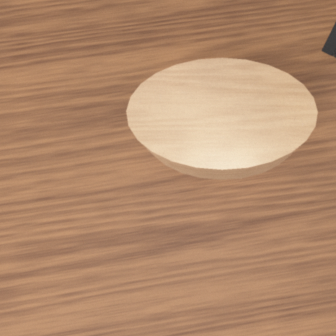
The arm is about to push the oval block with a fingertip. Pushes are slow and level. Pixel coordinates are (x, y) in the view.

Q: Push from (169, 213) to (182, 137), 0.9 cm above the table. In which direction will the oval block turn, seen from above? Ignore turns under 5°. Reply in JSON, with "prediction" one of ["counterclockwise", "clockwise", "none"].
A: {"prediction": "clockwise"}
